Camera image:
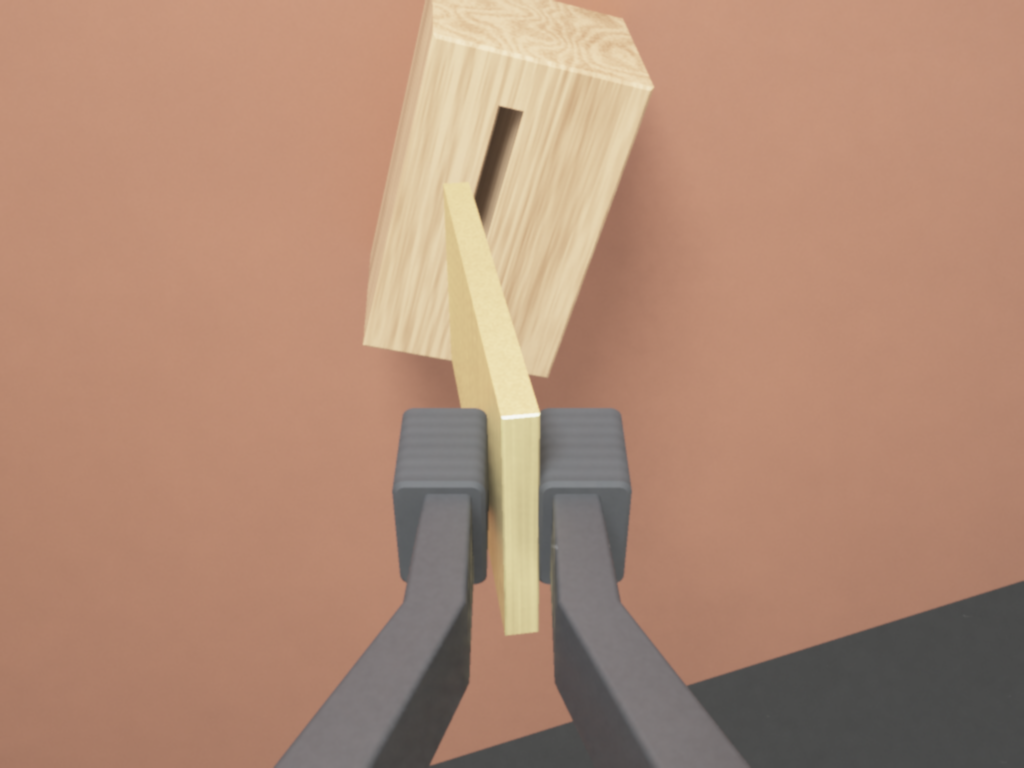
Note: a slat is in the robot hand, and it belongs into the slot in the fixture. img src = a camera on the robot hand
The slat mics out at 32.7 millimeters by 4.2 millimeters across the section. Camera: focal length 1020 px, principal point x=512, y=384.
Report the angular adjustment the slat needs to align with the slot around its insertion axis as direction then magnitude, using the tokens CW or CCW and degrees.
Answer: CW 15.2
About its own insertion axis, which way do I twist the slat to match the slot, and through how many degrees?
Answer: Clockwise, through 15.2 degrees.
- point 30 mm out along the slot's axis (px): x=496, y=273
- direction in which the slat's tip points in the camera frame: [-0.15, -0.53, 0.84]
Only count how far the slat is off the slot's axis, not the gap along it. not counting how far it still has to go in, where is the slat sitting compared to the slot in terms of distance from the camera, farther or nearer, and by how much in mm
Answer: farther, 2 mm
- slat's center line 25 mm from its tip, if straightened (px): x=463, y=360
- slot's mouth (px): x=488, y=189
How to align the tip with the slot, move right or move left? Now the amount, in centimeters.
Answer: 0.6 cm right
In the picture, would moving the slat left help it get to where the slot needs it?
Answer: No
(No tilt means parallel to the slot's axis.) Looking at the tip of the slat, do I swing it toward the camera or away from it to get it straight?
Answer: Toward
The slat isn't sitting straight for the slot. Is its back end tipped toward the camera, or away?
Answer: Toward
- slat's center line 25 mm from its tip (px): x=476, y=345
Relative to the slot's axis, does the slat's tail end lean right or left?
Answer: right
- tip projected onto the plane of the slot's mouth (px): x=456, y=202
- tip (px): x=459, y=273
